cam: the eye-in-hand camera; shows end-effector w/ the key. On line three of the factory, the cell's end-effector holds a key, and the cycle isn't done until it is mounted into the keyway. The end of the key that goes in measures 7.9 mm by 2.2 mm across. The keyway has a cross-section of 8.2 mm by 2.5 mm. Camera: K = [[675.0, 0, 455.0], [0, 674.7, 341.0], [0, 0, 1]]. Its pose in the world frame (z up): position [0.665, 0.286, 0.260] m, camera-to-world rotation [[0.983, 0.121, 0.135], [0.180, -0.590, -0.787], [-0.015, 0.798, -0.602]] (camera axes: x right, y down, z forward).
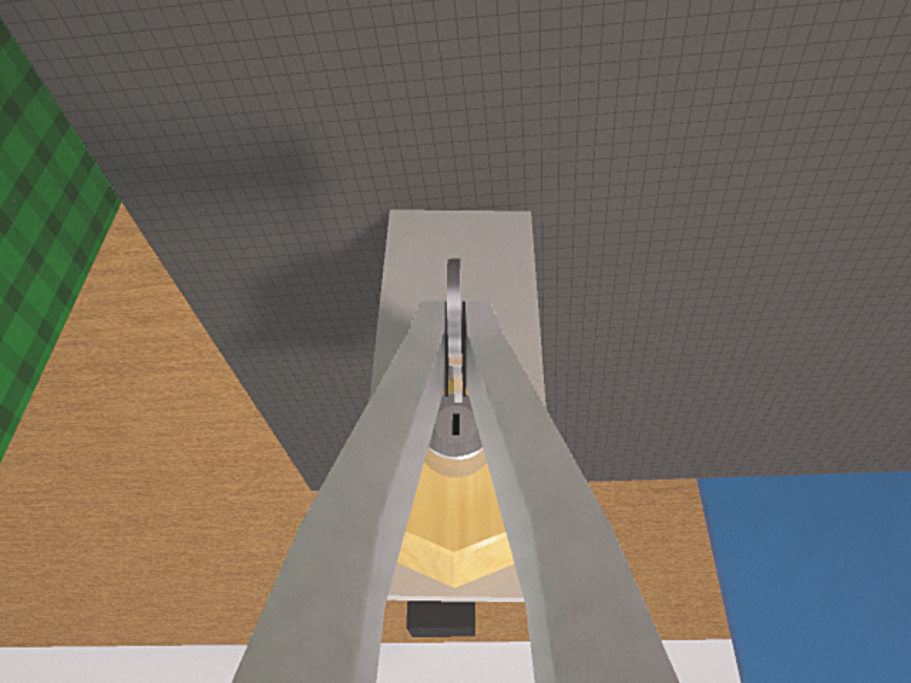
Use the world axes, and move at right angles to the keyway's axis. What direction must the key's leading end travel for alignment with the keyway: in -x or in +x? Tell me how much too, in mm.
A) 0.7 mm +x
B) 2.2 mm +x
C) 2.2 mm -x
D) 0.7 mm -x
D
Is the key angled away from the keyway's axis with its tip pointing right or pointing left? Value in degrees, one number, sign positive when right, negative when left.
+1
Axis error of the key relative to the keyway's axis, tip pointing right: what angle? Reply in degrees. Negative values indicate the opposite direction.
+1
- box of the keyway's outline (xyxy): [451, 413, 460, 435]
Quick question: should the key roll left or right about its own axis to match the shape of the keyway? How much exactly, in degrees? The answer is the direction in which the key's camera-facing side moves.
1 degree left
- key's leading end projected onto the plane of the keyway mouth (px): x=458, y=424
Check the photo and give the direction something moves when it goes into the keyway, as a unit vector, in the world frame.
[0.18, -0.98, 0.00]
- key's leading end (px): x=458, y=399
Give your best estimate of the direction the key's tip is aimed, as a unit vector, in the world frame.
[0.21, -0.98, 0.02]
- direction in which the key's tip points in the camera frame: [0.03, 0.62, 0.78]
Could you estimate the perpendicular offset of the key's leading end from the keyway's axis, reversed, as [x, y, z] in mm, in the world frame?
[-0.7, -0.1, 0.0]
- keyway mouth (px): x=456, y=424
